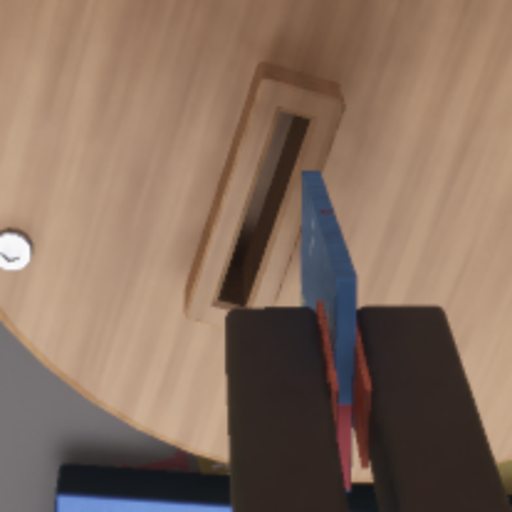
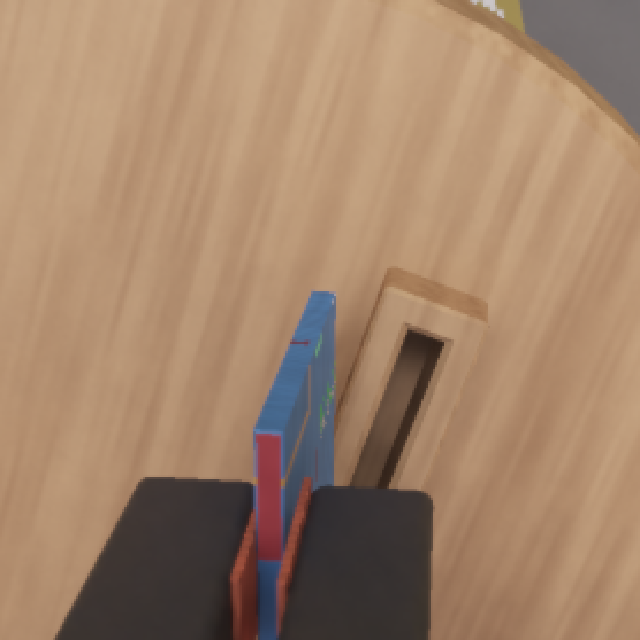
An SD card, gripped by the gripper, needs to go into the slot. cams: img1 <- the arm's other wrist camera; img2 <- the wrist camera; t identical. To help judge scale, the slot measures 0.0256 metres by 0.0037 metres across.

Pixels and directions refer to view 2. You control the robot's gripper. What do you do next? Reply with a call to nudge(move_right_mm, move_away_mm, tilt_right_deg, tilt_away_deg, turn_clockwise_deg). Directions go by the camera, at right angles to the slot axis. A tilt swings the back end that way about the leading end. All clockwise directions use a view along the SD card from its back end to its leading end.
nudge(6.2, 4.3, 1, -2, 17)
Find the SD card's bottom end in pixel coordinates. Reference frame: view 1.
(309, 264)
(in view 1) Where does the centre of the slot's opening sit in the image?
(262, 214)
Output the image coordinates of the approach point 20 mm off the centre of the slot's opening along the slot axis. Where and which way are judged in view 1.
(272, 284)
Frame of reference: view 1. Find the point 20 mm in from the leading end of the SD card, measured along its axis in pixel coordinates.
(329, 336)
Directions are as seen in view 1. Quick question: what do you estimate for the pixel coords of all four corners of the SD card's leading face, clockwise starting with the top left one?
(302, 170), (319, 169), (316, 354), (299, 354)
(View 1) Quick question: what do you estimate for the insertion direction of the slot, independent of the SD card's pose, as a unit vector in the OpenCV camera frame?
[-0.03, -0.42, 0.91]
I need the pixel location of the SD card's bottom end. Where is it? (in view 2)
(323, 413)
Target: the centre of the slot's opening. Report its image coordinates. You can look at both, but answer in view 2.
(381, 454)
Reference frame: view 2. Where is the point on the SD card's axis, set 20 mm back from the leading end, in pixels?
(293, 508)
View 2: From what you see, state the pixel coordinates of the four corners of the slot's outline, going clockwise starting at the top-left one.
(407, 331), (444, 344), (357, 567), (322, 555)
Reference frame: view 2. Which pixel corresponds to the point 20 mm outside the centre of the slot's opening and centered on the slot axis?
(368, 545)
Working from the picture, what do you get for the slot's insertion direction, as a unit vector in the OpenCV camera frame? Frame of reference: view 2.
[-0.05, -0.46, 0.89]
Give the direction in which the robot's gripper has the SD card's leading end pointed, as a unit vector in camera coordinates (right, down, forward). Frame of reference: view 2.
[-0.03, -0.47, 0.88]
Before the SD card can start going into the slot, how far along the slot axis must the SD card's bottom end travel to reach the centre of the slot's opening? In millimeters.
3 mm
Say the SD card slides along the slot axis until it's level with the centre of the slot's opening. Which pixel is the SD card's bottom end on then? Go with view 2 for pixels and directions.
(326, 401)
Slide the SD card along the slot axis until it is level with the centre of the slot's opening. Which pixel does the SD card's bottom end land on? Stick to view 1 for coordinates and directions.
(307, 253)
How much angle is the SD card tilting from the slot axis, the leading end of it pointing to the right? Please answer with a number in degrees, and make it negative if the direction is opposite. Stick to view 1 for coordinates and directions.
-2
